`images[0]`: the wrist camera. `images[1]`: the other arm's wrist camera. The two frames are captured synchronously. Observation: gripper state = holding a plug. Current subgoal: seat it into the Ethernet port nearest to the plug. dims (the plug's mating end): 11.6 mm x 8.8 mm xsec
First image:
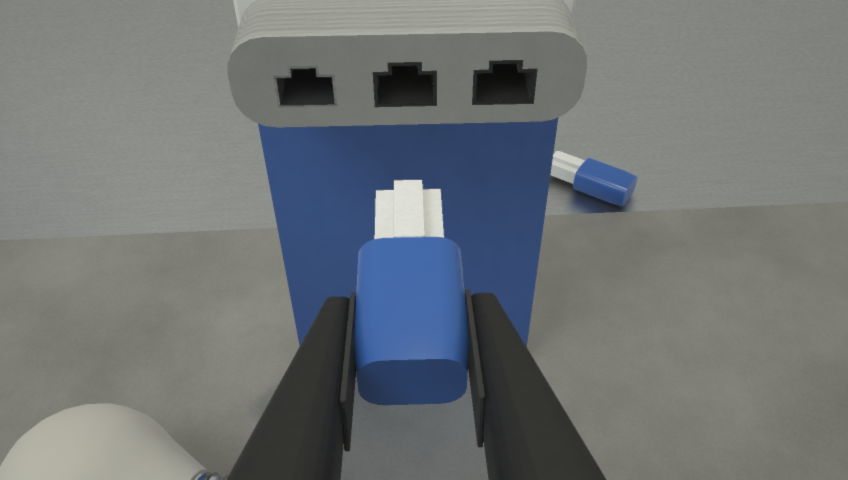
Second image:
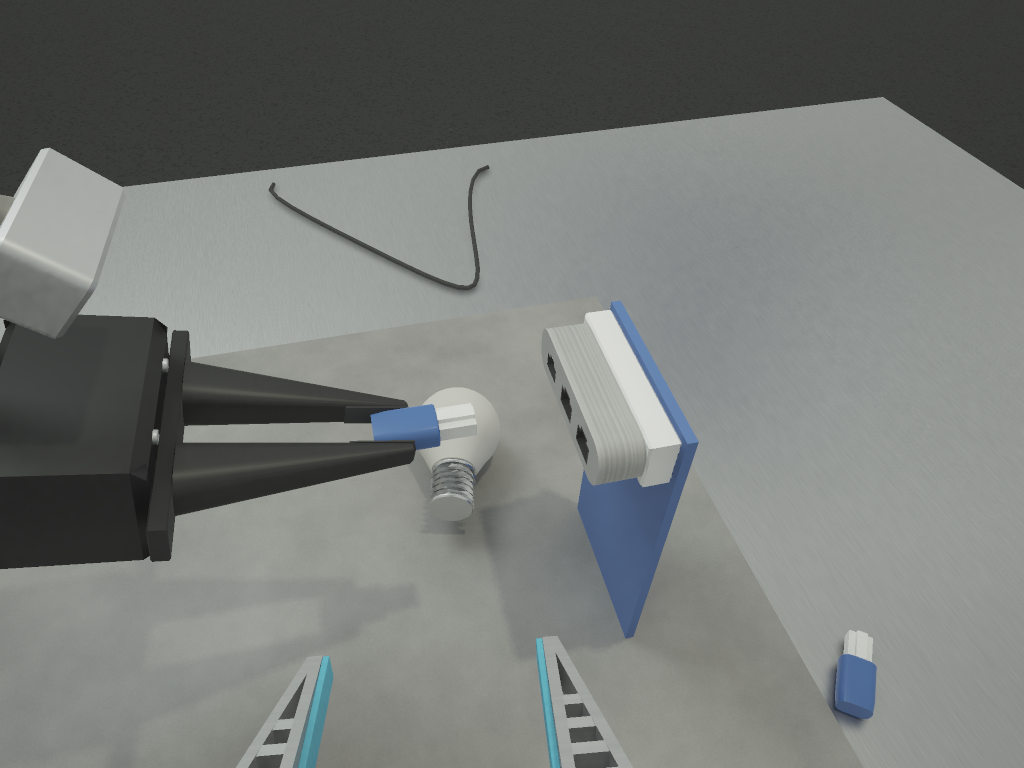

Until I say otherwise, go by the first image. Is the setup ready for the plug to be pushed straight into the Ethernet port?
Yes. It's lined up and straight, so push it straight in.
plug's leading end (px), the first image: [408, 202]
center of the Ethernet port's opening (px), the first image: [405, 89]
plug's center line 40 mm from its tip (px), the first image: [412, 382]
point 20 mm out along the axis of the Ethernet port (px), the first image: [406, 142]
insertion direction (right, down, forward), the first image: [-0.04, -0.68, 0.73]
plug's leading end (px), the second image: [474, 418]
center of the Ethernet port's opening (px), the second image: [566, 404]
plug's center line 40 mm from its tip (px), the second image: [373, 434]
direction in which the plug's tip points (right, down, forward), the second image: [0.97, -0.15, 0.19]
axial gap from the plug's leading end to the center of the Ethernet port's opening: 39 mm
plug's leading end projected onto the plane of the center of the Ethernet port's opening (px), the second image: [566, 404]
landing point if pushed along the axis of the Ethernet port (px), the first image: [405, 89]
